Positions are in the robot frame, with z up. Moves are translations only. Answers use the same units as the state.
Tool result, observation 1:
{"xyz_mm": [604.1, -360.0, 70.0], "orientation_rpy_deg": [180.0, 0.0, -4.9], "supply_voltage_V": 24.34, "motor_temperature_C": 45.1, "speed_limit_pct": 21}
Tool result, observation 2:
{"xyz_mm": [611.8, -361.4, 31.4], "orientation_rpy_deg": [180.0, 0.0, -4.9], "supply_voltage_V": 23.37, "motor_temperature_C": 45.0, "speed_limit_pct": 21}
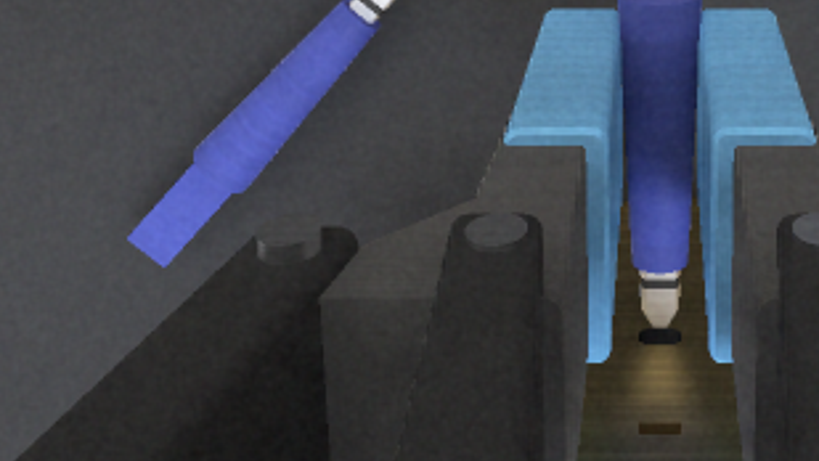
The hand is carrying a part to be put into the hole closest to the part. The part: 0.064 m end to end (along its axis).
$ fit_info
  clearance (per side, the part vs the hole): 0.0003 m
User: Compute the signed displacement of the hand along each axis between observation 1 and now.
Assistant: [7.7, -1.4, -38.6]
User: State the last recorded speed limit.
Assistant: 21%
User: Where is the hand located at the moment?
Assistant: [611.8, -361.4, 31.4]
